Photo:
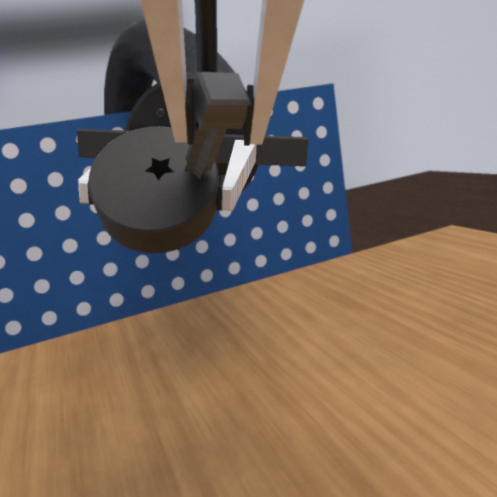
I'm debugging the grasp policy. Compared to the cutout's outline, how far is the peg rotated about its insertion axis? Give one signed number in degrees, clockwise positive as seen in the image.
-16°
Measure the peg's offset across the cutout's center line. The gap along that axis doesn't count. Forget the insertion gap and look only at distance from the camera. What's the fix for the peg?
Move it away from the camera.
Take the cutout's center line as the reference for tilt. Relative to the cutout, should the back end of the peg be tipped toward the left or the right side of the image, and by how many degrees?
Toward the left side, 15 degrees
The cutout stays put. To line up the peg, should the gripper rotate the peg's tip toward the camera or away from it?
Rotate the tip 3° away from the camera.
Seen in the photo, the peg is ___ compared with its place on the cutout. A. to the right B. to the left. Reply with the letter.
A
